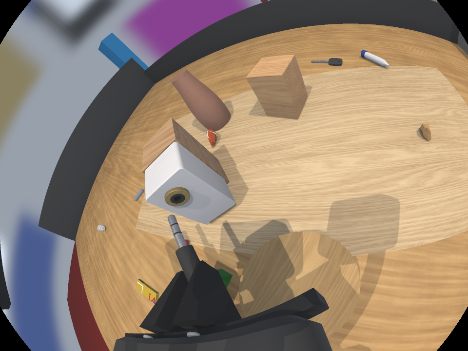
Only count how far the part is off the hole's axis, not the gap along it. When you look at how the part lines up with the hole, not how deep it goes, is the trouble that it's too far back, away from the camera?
Yes
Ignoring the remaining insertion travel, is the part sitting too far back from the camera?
Yes.
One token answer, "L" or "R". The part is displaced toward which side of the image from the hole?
L
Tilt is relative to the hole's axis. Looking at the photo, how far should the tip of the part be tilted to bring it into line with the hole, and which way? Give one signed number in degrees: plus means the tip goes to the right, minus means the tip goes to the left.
8°
